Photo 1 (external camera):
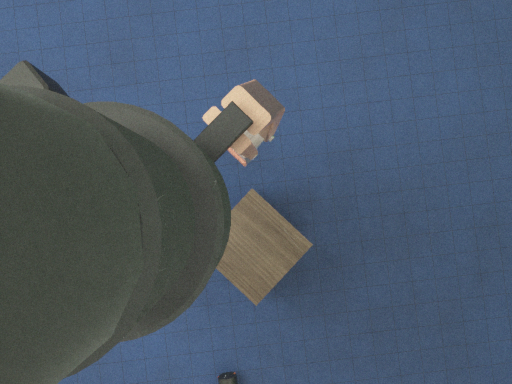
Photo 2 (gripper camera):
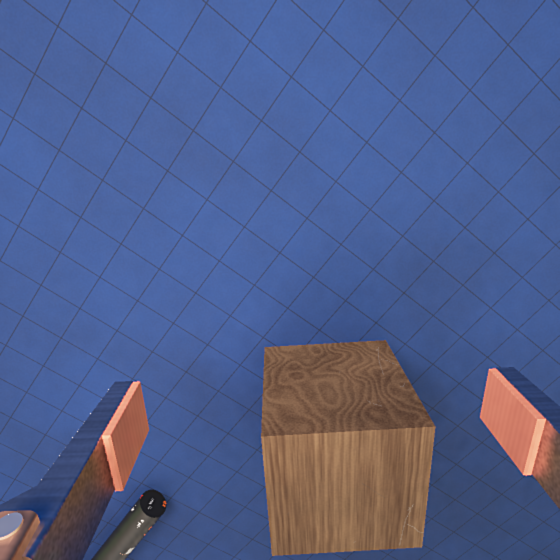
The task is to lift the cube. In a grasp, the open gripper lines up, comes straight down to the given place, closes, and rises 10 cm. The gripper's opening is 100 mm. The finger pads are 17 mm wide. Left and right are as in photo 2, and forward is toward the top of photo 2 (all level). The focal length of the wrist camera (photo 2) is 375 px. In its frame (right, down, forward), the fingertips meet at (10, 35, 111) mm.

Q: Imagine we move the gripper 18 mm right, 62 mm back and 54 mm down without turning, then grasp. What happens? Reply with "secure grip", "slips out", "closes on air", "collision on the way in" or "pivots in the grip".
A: secure grip
